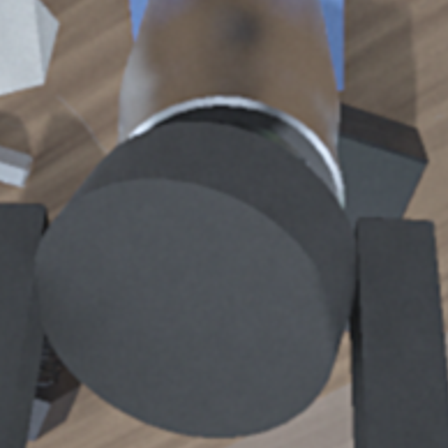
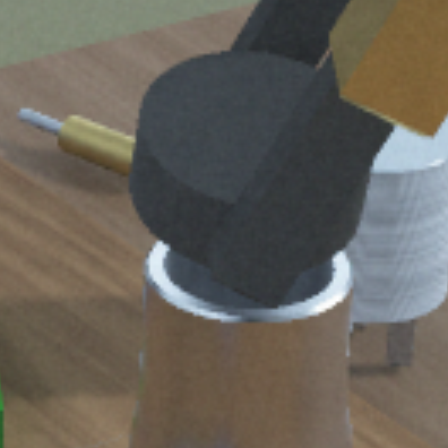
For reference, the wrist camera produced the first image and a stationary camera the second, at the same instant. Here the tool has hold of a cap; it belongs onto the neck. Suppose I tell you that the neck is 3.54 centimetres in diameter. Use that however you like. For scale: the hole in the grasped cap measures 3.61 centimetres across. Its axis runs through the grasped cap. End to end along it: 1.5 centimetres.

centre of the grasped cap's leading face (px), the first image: [216, 251]
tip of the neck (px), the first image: [223, 212]
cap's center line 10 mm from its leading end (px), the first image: [194, 294]
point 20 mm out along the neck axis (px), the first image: [219, 283]
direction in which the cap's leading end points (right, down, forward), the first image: [0.23, -0.51, 0.83]
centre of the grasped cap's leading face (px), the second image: [245, 195]
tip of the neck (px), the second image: [248, 265]
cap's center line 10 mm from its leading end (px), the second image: [253, 150]
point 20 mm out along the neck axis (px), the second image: [253, 160]
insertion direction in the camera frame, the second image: [-0.01, 0.89, 0.45]
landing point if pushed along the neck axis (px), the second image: [241, 267]
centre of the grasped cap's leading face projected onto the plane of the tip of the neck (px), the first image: [219, 205]
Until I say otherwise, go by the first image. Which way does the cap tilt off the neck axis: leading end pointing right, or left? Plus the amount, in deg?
14 degrees right
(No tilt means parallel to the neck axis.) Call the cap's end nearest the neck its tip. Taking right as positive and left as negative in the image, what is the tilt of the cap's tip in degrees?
14°
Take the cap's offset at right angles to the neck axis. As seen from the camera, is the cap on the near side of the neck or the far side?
near
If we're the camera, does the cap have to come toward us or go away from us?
away from us
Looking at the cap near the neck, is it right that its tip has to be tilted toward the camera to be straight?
No
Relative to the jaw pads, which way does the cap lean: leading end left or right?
right
